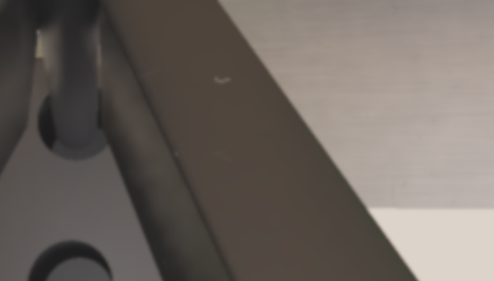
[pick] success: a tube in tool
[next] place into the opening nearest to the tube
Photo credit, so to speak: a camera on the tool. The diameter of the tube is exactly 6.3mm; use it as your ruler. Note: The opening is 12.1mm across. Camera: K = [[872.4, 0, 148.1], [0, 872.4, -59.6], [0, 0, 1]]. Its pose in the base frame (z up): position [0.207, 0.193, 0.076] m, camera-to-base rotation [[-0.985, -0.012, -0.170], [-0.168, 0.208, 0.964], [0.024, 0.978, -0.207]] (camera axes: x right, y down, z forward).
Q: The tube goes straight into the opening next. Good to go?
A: Yes. It's lined up and straight, so push it straight in.
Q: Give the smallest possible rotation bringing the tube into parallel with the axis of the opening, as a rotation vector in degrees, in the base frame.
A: [0, 0, 2]
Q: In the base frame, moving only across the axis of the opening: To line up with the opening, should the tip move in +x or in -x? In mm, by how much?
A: -x, 0.2 mm
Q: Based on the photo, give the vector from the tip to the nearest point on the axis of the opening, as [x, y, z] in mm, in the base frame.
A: [-0.2, 0.3, -1.3]
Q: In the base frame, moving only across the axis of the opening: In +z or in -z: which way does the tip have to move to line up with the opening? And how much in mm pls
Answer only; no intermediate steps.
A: -z, 1.3 mm
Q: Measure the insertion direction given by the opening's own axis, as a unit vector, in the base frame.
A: [-0.13, 0.97, 0.22]
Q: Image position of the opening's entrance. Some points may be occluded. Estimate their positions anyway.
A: x=77, y=120
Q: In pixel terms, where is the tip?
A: x=76, y=128
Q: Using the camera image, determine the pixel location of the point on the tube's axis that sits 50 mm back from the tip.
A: x=69, y=17
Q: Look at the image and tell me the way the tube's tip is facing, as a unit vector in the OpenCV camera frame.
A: [-0.06, 0.41, 0.91]
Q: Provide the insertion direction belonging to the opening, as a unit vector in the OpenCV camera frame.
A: [-0.03, 0.42, 0.91]
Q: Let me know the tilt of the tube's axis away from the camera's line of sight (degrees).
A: 12°
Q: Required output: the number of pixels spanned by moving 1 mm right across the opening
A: 6.7
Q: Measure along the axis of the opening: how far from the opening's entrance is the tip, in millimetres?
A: Unclear when looking along the axis: about 0 to 3 mm. A look from the side would help.
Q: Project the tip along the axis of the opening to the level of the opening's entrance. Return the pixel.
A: x=76, y=129
